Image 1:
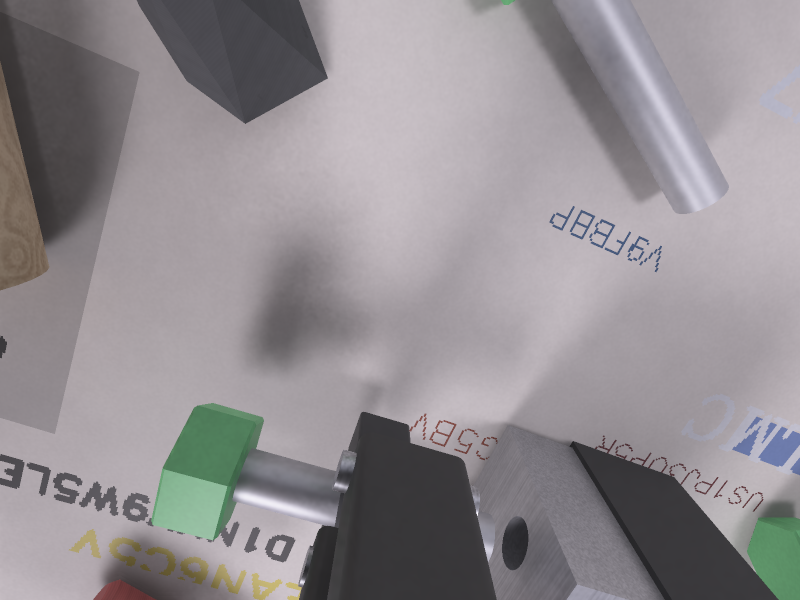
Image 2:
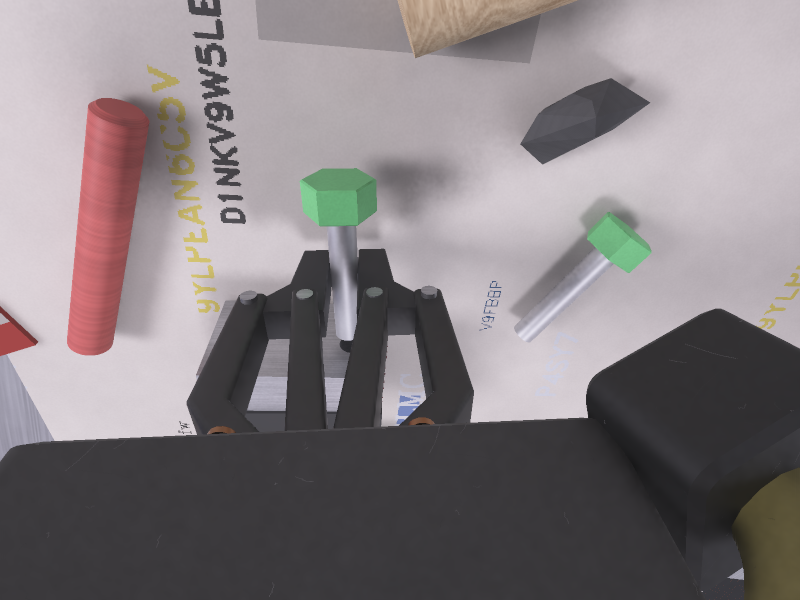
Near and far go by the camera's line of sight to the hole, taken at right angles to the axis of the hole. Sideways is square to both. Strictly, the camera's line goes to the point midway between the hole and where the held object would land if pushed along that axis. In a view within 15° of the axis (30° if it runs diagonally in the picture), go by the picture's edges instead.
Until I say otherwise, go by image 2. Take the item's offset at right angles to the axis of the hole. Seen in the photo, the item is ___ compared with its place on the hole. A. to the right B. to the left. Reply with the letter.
B
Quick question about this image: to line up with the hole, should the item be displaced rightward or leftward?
It should be displaced rightward.
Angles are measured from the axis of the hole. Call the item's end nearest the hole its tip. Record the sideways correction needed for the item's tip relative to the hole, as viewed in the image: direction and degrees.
Left, 4°
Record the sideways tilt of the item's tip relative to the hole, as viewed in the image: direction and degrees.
Right, 4°
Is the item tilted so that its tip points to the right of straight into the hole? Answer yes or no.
yes
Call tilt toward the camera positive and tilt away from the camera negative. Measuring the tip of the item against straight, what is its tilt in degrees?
+3°
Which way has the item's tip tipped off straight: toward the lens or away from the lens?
Toward the lens, by 3°.
